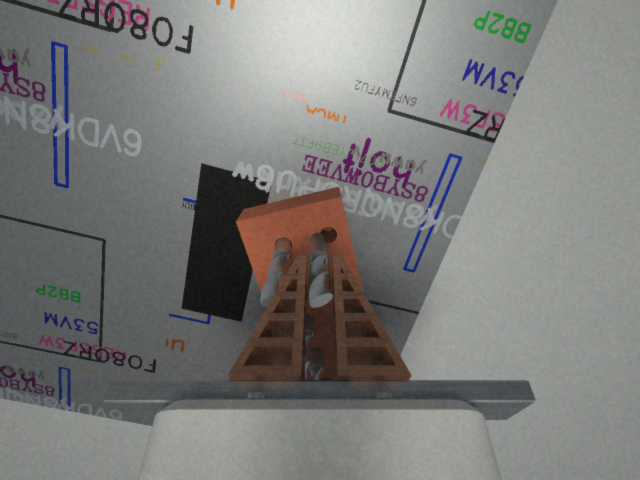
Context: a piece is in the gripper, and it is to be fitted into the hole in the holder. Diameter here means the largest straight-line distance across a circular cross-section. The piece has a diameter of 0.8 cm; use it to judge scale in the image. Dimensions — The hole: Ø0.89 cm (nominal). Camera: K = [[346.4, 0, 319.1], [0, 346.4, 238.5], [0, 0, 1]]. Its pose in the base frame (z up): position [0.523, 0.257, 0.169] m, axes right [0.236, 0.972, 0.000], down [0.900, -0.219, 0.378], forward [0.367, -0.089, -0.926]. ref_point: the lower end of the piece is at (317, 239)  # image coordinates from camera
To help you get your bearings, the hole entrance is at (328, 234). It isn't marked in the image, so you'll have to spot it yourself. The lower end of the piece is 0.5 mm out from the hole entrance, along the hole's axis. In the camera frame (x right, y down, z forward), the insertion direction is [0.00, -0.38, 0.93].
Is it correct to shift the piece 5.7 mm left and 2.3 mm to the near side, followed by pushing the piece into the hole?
No. That move goes the wrong way. Swing the piece's tail end 6.7 degrees to the far side, pivoting on its leading end. Shift the piece 5.7 mm right and 2.3 mm to the near side. Then guide it straight in.
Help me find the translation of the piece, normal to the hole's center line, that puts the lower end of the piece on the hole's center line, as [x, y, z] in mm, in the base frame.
[-1.1, 6.1, 0.0]
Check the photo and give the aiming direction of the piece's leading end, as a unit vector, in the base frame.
[0.11, -0.05, -0.99]
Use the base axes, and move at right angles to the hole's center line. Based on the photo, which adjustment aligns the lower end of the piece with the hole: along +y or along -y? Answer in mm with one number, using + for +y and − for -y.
+6.1
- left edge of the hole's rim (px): (319, 235)
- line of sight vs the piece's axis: 15.6 degrees
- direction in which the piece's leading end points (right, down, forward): [-0.02, -0.27, 0.96]
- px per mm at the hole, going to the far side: 1.8
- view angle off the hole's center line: 21.6 degrees
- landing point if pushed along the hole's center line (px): (317, 239)
